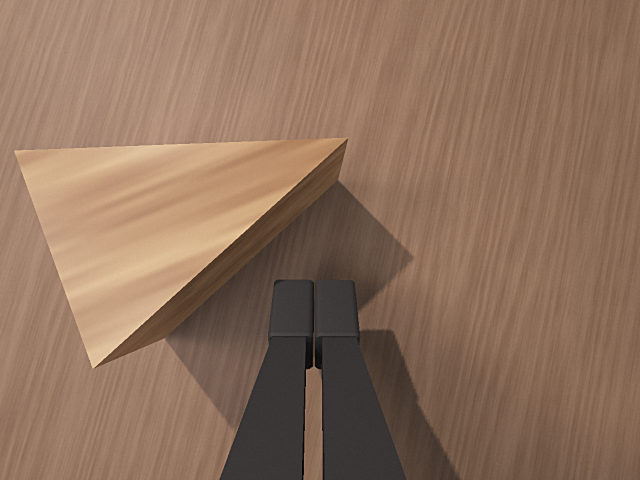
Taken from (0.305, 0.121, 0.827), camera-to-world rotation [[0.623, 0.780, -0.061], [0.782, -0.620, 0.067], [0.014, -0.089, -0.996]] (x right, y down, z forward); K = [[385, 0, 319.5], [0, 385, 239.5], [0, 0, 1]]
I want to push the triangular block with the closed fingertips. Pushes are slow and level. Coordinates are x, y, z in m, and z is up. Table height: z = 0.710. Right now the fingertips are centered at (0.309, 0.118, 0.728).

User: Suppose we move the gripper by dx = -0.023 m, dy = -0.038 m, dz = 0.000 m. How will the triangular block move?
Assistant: It slides, and turns clockwise by about 20° (seen from above).

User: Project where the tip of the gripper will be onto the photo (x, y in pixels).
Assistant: (138, 320)

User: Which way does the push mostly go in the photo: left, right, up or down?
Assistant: left

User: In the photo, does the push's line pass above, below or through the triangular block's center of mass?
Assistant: Below it
